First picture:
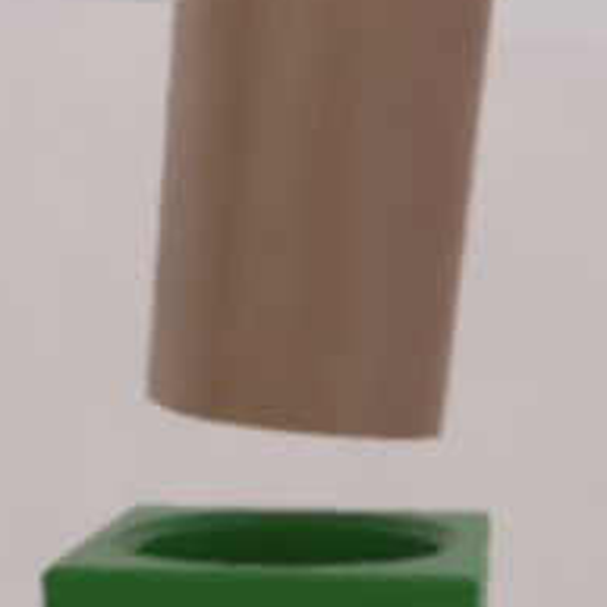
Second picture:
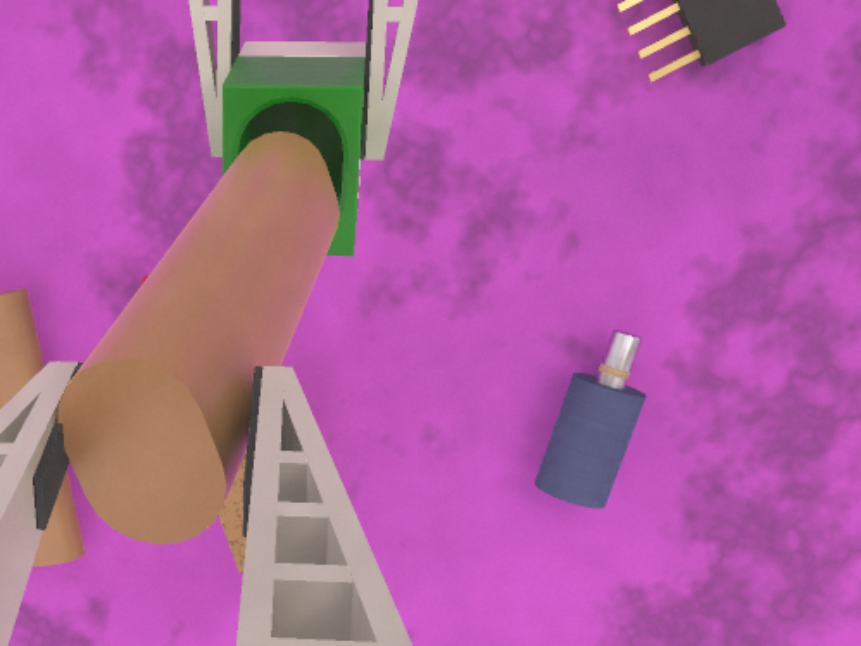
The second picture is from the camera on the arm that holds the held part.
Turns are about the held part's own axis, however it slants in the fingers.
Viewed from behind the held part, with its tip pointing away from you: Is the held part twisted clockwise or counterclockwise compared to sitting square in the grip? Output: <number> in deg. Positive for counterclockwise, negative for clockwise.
+20
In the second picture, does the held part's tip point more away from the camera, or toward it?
Away
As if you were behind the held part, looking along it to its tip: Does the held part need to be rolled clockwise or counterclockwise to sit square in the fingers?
Clockwise
